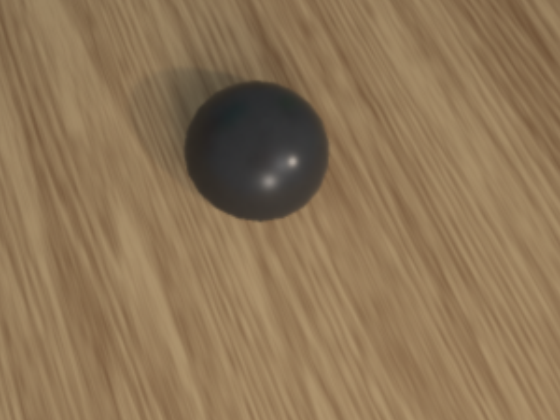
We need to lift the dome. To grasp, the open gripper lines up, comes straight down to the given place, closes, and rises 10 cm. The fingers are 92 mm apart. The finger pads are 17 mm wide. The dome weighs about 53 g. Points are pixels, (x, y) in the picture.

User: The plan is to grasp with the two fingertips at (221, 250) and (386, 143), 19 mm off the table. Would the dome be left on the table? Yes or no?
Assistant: Yes
